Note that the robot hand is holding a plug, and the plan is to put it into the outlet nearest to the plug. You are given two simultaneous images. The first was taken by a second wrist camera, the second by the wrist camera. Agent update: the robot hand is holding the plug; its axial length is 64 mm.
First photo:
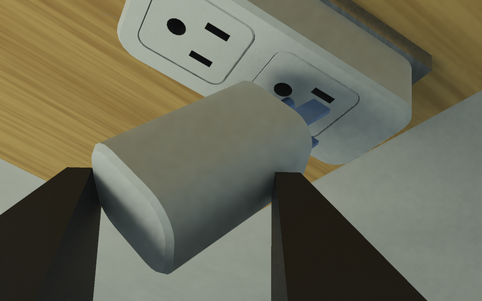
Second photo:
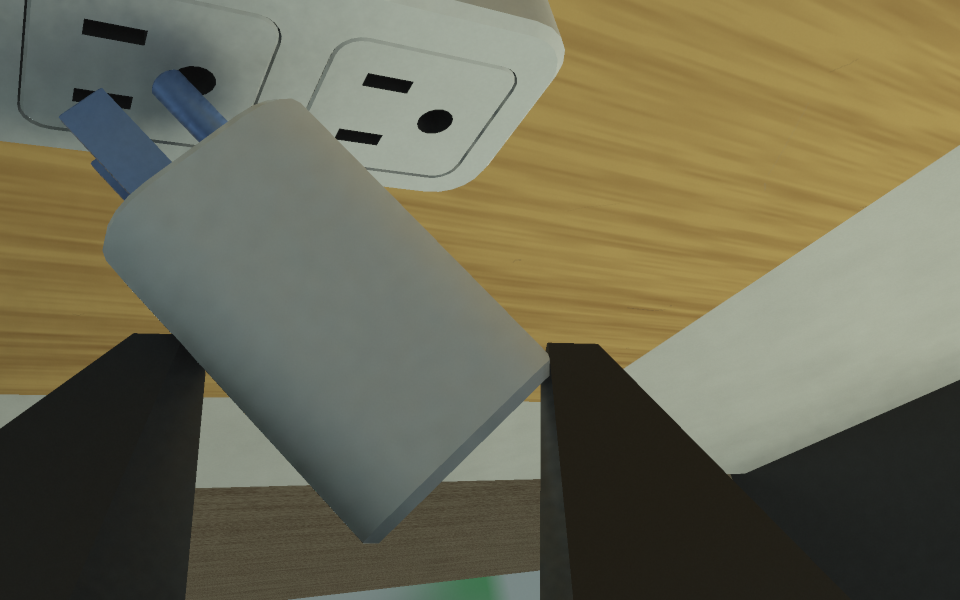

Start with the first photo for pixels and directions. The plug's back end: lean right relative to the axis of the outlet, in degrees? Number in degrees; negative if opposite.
-32

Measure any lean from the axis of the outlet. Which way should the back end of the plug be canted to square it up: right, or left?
It should be canted right.

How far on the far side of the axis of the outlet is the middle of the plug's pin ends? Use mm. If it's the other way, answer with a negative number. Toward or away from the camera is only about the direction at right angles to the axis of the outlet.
0

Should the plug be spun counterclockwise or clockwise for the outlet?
Clockwise

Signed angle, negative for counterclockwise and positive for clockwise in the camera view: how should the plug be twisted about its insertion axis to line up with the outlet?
26°

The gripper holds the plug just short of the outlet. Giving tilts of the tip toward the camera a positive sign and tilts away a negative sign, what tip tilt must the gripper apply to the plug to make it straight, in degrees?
+13°
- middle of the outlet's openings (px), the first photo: (298, 98)
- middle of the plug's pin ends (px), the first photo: (304, 113)
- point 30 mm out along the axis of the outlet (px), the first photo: (281, 173)
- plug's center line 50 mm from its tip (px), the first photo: (177, 184)
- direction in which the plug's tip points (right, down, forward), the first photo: [0.71, -0.40, 0.58]
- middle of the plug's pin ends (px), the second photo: (128, 105)
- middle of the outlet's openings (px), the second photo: (149, 73)
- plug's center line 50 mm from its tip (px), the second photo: (384, 376)
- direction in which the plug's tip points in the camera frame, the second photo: [-0.70, -0.71, 0.12]
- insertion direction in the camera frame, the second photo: [-0.22, -0.87, 0.44]
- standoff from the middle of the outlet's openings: 5 mm
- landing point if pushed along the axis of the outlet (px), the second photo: (127, 75)
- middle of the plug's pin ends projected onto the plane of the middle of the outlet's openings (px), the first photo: (306, 101)

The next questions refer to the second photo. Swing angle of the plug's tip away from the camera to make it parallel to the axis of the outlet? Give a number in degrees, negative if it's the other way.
3

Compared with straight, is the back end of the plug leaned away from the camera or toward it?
Away from the camera
